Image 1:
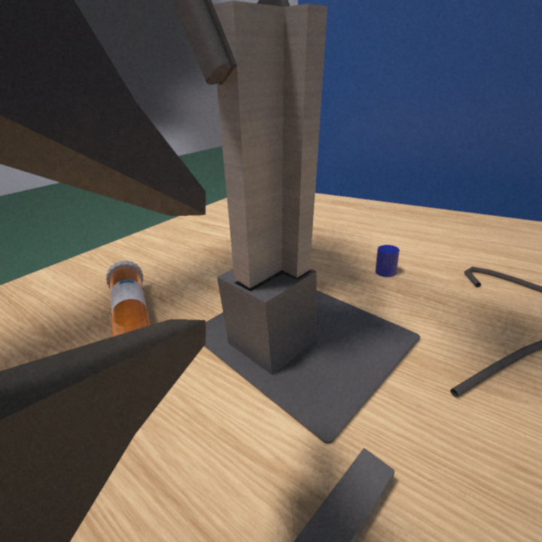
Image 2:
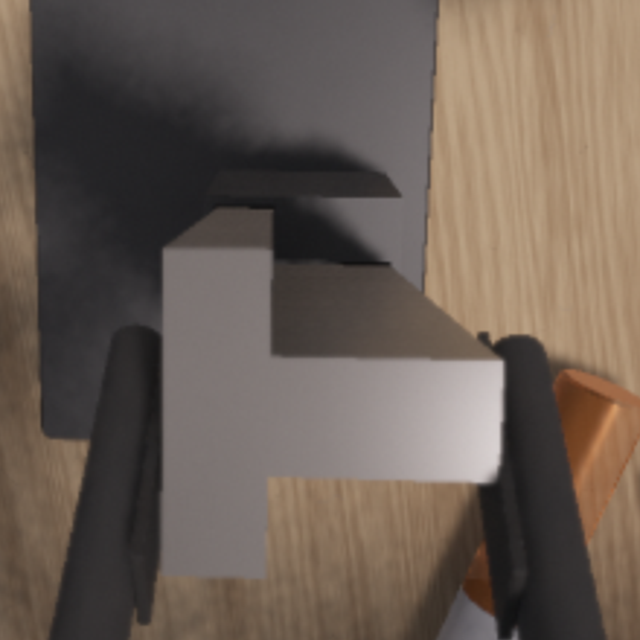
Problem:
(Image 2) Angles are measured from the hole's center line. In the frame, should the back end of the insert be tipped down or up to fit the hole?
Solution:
down

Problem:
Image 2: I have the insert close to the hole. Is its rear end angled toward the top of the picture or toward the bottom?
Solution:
Top

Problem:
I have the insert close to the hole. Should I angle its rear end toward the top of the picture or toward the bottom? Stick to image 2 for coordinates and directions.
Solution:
Bottom
